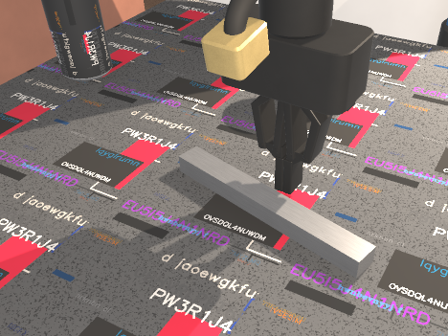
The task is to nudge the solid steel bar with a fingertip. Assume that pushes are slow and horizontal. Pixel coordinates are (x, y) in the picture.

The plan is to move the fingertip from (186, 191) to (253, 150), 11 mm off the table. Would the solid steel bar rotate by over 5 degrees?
Yes.
